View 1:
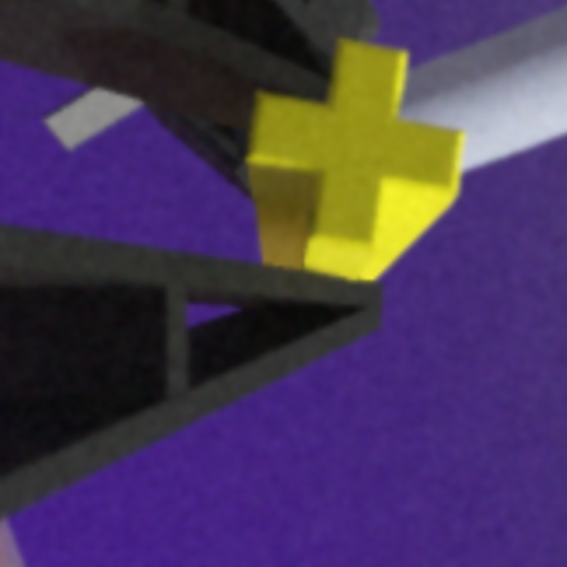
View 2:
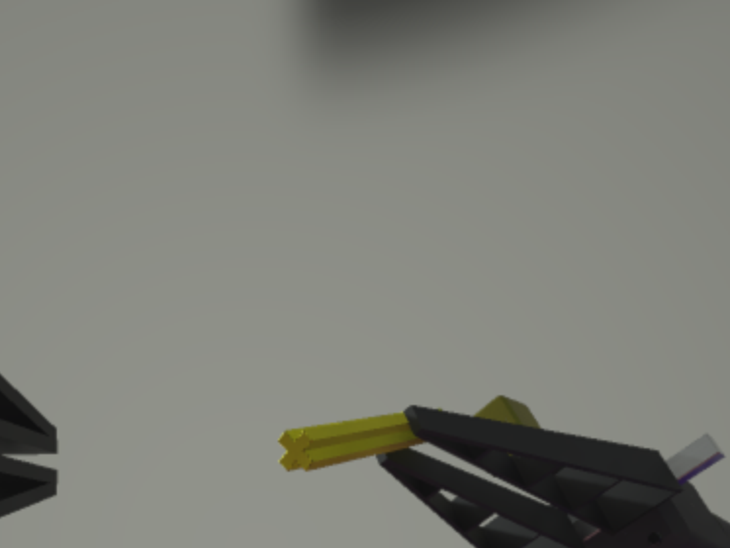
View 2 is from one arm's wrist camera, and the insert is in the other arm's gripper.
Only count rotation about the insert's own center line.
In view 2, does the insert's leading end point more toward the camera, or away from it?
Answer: Toward

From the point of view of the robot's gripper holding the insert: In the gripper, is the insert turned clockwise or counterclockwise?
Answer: Clockwise

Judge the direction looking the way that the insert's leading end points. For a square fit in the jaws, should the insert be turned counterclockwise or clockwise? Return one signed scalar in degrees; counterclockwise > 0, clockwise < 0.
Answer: 8

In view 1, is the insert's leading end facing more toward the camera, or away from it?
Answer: Away
